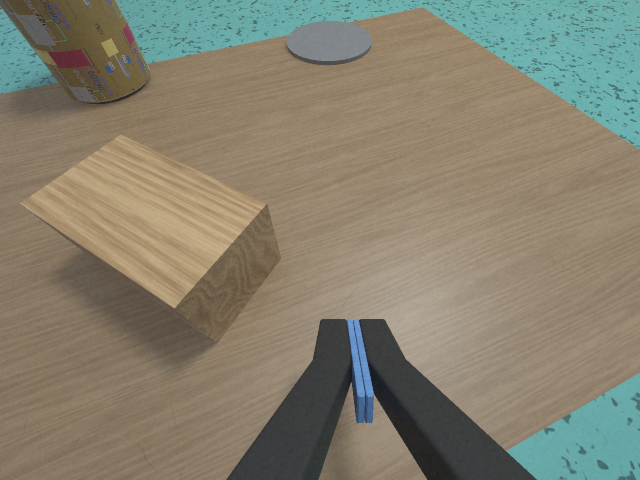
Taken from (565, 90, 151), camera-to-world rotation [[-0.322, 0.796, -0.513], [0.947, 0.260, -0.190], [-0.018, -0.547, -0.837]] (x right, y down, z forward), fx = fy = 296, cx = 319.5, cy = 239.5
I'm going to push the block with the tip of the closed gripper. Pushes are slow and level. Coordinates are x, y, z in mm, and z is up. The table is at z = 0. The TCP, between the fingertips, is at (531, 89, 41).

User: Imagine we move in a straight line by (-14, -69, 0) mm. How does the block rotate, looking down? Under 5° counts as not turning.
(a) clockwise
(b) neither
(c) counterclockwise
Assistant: b

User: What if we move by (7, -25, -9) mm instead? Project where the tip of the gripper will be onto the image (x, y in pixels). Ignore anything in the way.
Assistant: (285, 332)
